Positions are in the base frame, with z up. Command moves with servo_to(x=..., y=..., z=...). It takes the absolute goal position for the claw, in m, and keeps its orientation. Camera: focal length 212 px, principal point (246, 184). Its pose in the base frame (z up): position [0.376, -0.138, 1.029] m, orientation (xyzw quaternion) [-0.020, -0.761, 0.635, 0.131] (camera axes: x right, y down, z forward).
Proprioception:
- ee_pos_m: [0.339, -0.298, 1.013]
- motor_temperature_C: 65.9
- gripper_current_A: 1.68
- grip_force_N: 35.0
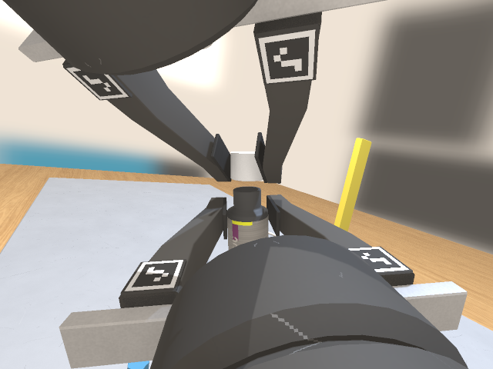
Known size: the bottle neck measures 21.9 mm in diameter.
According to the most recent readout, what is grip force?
35.0 N
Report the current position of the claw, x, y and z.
[0.339, -0.298, 1.013]
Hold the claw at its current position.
servo_to(x=0.339, y=-0.298, z=1.013)
